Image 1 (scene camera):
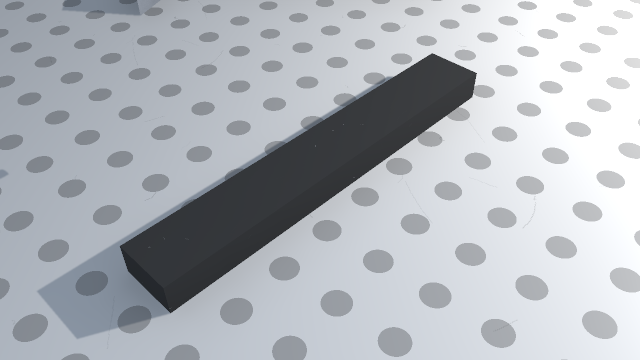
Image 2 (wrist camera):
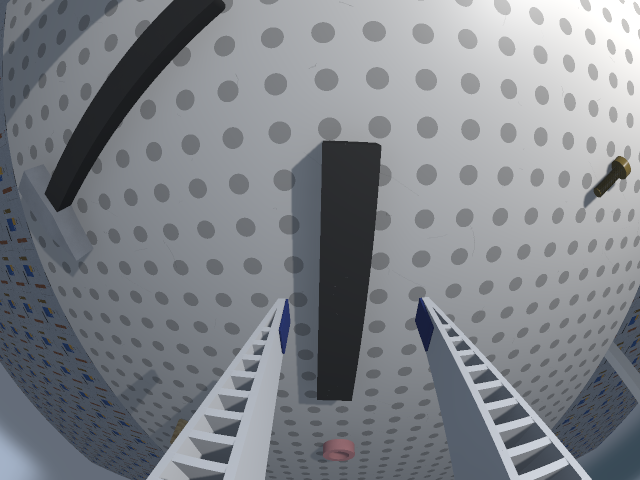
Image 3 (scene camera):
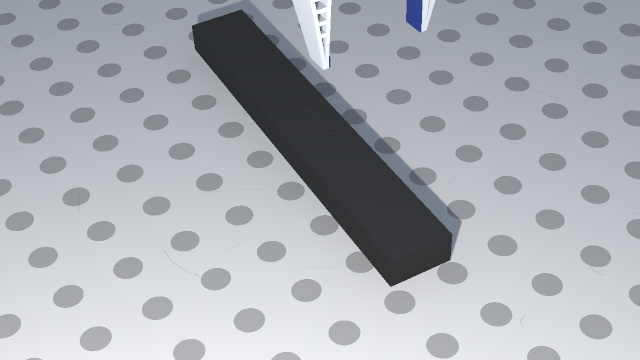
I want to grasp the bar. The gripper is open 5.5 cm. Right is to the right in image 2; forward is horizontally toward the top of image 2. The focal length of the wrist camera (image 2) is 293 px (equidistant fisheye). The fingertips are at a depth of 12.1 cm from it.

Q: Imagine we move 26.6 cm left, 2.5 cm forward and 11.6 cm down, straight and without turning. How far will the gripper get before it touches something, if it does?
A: About 26.0 cm

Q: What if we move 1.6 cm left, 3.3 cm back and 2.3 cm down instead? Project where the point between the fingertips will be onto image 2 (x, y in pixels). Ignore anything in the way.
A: [318, 331]

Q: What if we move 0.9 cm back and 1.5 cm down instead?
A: [351, 307]

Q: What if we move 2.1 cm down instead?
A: [351, 285]

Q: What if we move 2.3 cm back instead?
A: [350, 348]
